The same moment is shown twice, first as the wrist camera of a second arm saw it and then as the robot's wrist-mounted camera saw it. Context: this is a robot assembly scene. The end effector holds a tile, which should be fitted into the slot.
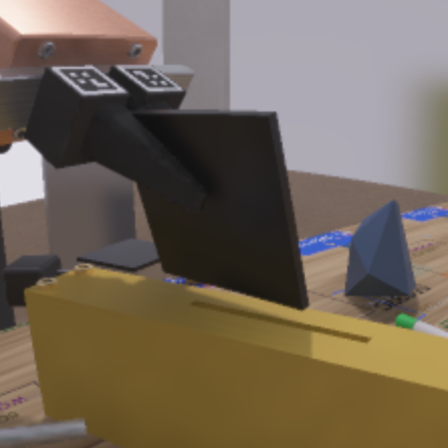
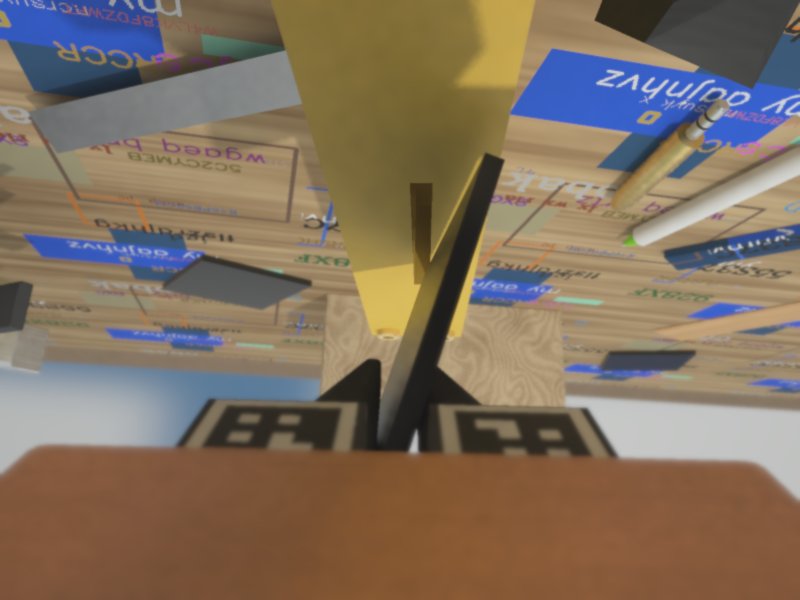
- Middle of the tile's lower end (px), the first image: [229, 287]
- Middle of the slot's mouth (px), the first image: [273, 320]
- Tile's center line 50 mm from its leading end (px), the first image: [187, 114]
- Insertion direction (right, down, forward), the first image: [-0.01, 0.91, 0.42]
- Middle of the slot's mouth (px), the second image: [421, 243]
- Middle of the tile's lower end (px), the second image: [456, 228]
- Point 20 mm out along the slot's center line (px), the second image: [419, 341]
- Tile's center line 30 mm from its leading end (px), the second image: [400, 392]
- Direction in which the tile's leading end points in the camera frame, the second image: [0.32, -0.89, 0.32]
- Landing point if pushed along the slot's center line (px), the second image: [456, 206]
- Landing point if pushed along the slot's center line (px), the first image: [230, 301]

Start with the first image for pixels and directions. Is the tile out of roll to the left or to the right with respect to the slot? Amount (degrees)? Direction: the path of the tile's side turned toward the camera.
Left, 9°

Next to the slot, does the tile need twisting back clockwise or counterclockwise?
counterclockwise

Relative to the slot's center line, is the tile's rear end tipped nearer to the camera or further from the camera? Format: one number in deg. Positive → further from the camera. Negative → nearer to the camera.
-13

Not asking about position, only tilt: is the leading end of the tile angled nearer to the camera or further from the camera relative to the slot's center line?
Further

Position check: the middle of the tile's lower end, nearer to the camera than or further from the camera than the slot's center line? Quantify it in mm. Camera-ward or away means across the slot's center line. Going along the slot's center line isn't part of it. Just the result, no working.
Further, 14 mm

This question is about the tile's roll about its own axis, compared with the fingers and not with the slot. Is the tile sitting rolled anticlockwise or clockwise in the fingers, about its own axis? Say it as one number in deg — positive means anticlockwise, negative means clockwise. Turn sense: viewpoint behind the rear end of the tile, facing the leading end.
-7

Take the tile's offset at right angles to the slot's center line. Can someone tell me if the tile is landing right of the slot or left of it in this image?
It's landing left of it.

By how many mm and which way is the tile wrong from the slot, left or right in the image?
12 mm left

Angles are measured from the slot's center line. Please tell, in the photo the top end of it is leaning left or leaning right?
left

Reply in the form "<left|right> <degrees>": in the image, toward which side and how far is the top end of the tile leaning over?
left 11

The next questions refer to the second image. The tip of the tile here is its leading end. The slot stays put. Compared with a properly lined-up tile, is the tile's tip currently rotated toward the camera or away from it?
The tip is rotated 3° away from the camera.
